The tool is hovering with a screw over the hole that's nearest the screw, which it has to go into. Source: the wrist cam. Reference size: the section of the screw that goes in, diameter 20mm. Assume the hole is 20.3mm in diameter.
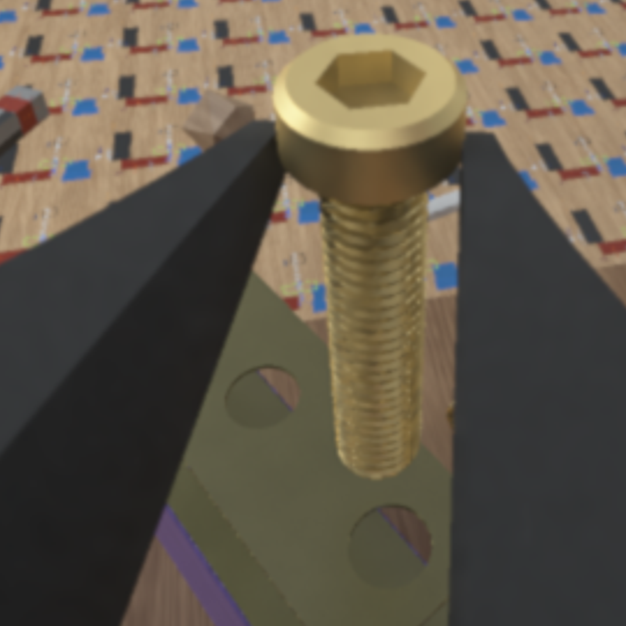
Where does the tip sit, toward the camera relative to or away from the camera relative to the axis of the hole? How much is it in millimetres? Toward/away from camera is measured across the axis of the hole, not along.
Away, 12.9 mm
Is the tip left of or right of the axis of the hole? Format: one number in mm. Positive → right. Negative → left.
-2.5
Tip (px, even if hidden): (378, 441)
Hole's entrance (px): (390, 544)
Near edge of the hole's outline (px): (390, 589)
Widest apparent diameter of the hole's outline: 87 px
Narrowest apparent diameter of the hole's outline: 82 px
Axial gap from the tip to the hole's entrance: 23.9 mm
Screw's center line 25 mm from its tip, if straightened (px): (377, 377)
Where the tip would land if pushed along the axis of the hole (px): (379, 493)
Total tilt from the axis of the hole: 0°
